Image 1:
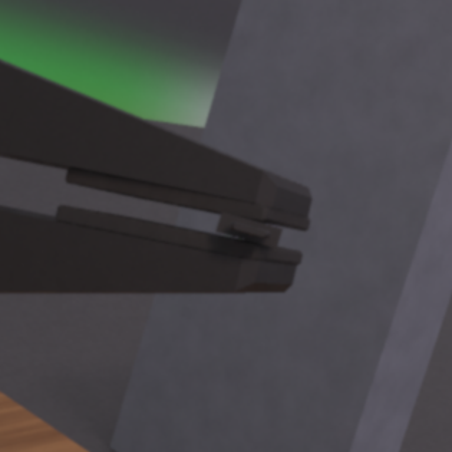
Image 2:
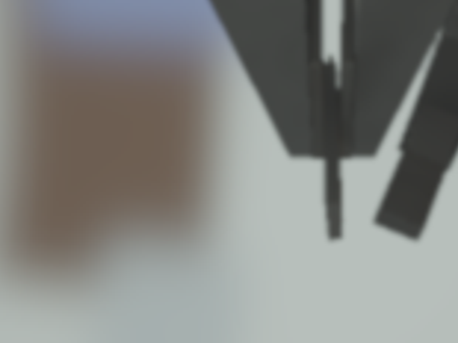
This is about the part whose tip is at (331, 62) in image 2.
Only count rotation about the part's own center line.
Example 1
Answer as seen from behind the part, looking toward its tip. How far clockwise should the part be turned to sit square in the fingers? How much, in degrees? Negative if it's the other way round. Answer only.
4
